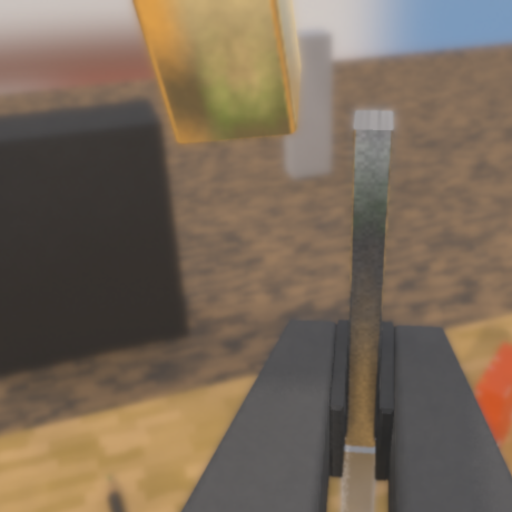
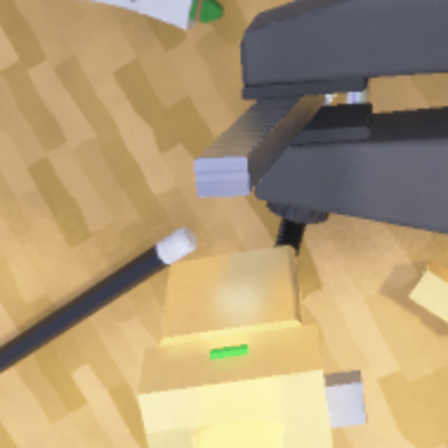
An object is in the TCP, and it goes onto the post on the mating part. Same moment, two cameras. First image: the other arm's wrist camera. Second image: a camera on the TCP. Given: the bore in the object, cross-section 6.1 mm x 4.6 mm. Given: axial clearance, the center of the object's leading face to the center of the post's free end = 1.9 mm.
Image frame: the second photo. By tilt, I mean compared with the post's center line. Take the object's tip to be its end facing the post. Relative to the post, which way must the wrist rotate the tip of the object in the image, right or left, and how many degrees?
Right, 13 degrees
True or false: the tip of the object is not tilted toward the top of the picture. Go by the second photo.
False
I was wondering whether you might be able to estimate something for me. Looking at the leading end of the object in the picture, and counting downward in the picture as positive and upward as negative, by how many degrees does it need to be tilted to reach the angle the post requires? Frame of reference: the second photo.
+3°
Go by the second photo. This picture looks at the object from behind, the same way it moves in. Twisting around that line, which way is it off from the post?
Counterclockwise.
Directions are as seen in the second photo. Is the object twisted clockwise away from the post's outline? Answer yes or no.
No
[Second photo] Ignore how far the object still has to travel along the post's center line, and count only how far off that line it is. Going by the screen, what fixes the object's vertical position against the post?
Bring it higher
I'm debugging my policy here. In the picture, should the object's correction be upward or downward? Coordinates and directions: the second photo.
Upward
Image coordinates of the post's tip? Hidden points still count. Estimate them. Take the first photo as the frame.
x=373, y=119
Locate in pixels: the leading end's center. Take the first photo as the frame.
x=242, y=103
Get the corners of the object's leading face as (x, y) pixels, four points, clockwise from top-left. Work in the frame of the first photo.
x=195, y=75, x=302, y=64, x=298, y=136, x=174, y=147
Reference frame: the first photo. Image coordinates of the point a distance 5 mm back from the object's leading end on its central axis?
x=232, y=57
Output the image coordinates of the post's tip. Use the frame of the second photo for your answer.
x=221, y=177
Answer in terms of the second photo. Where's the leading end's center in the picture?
x=239, y=304
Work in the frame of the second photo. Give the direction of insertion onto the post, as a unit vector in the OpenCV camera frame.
[0.31, -0.44, 0.84]
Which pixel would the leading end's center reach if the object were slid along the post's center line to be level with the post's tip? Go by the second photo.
x=243, y=298
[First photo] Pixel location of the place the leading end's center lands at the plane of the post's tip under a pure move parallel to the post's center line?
x=243, y=121
